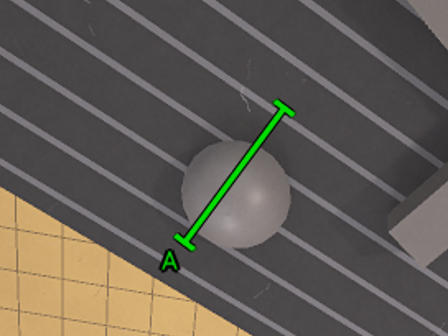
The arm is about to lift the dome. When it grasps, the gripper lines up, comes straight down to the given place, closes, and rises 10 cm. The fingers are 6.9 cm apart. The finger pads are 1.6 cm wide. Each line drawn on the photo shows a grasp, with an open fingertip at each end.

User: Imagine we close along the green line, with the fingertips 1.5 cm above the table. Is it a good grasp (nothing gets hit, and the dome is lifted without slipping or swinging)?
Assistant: No
